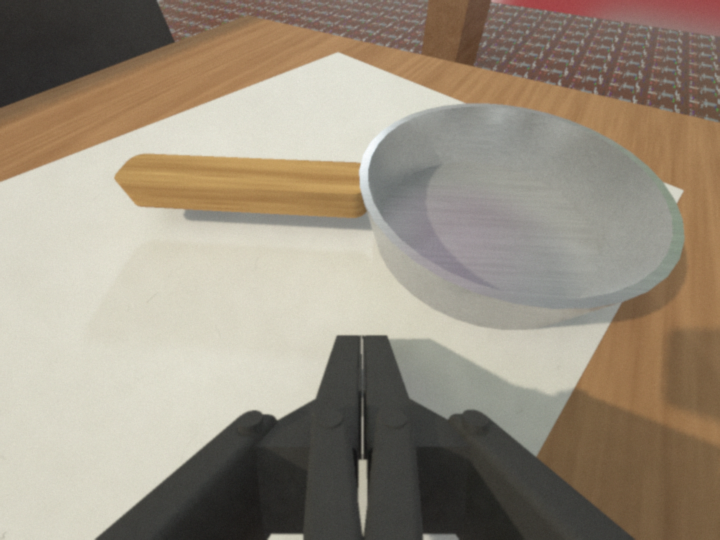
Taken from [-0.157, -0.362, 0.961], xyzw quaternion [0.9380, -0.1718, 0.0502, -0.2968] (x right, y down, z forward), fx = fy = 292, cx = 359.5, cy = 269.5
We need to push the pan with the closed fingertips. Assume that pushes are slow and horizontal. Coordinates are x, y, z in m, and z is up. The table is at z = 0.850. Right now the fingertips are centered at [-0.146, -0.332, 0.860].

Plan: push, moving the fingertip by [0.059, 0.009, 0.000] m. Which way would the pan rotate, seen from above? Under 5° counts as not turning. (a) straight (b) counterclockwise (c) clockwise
b

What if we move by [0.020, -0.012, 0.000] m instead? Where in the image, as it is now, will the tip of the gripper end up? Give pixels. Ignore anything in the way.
[429, 374]

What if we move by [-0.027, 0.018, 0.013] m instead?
[265, 327]
